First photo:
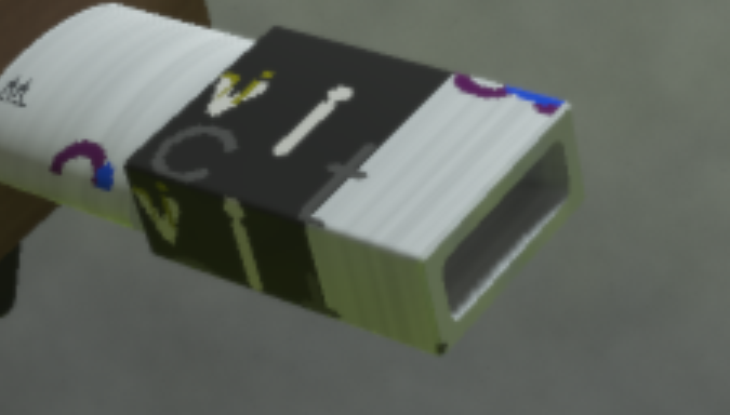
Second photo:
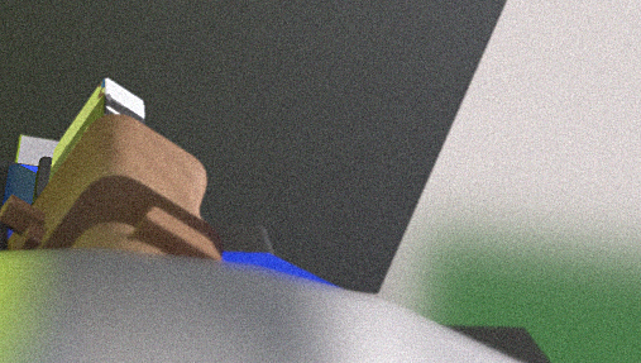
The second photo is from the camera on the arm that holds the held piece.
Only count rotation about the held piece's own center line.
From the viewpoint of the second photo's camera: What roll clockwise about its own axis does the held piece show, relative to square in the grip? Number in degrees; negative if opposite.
31
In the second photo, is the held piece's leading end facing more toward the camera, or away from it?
away
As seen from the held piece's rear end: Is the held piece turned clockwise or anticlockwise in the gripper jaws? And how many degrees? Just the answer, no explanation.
31 deg clockwise
